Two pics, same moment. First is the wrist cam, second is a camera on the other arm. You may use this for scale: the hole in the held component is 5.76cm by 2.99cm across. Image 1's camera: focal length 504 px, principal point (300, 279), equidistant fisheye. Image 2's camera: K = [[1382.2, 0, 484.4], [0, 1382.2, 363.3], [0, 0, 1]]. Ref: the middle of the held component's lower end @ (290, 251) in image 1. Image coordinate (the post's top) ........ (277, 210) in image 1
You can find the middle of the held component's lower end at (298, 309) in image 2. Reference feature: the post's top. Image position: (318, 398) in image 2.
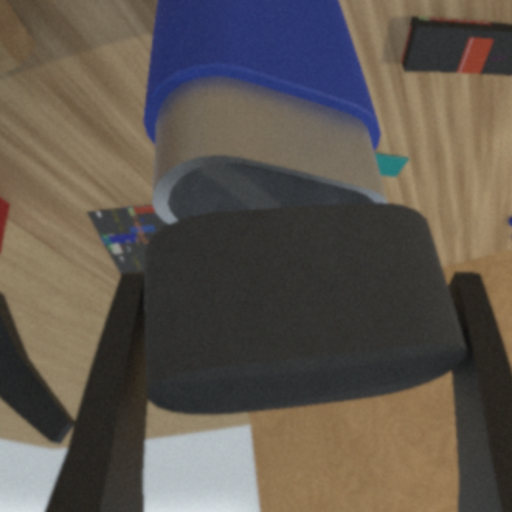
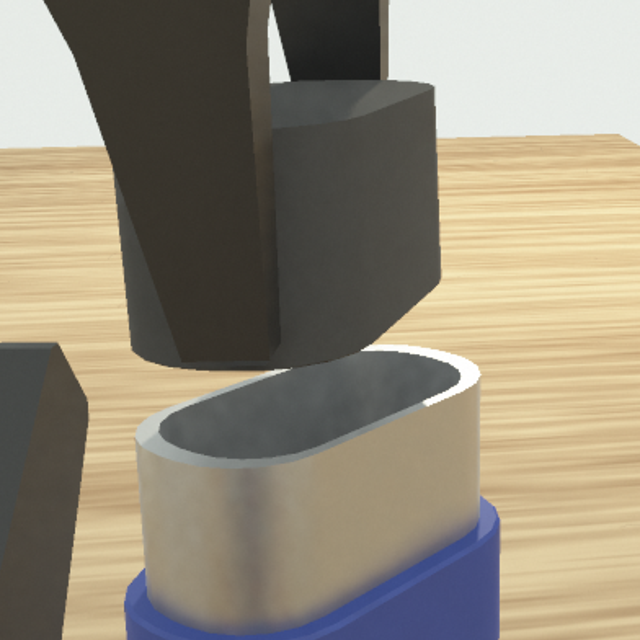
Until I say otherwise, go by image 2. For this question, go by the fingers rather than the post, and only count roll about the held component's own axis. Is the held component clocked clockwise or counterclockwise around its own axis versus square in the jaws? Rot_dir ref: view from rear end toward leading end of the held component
clockwise

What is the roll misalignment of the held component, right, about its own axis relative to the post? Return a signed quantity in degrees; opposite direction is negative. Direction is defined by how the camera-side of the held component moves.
23

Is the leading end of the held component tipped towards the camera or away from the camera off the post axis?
towards

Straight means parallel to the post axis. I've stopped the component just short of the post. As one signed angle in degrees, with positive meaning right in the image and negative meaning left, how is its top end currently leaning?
-2°

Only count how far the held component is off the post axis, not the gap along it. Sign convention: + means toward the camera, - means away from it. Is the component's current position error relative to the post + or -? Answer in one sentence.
The error is -.
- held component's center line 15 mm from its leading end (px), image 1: (300, 317)
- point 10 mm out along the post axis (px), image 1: (281, 248)
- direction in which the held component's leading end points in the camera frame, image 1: [-0.15, -0.88, 0.46]
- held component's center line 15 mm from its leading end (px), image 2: (291, 203)
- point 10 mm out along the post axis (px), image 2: (316, 331)
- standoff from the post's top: 13 mm
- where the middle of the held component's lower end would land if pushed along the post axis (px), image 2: (301, 394)
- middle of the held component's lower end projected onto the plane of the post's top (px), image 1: (283, 202)

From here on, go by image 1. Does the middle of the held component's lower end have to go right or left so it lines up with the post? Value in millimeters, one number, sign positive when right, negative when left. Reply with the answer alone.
-2

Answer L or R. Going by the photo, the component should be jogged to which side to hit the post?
L
